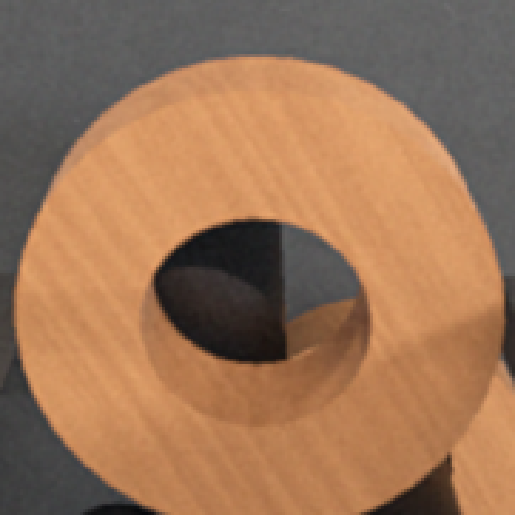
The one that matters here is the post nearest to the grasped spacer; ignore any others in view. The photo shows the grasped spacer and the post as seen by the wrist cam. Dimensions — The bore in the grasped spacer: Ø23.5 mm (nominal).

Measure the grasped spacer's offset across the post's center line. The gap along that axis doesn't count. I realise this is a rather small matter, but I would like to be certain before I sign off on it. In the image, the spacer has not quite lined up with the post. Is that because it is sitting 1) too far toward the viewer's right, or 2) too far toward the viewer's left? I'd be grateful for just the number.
1
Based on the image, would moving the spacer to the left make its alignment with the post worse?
No
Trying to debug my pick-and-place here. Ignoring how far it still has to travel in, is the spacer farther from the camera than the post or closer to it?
Closer
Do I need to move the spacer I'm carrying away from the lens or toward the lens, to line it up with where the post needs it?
I need to move it away from the lens.
